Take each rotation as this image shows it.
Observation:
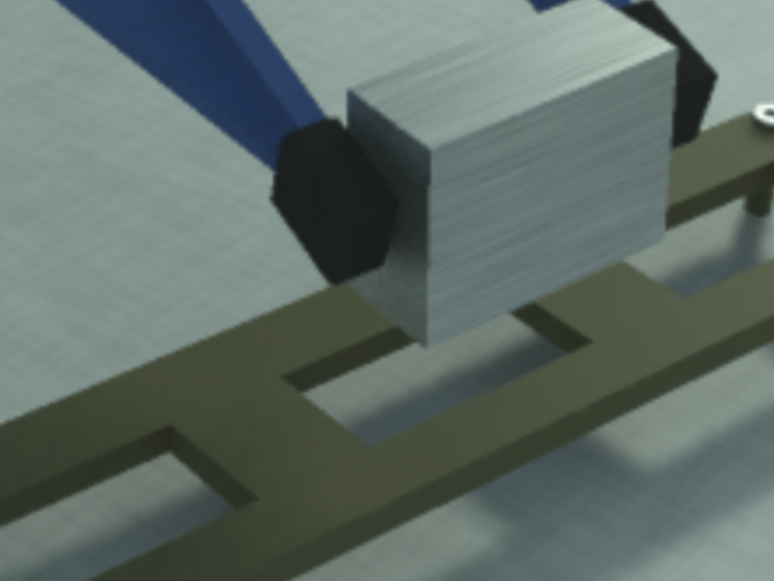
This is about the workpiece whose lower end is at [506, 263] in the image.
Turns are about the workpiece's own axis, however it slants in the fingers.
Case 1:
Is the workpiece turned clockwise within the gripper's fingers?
no
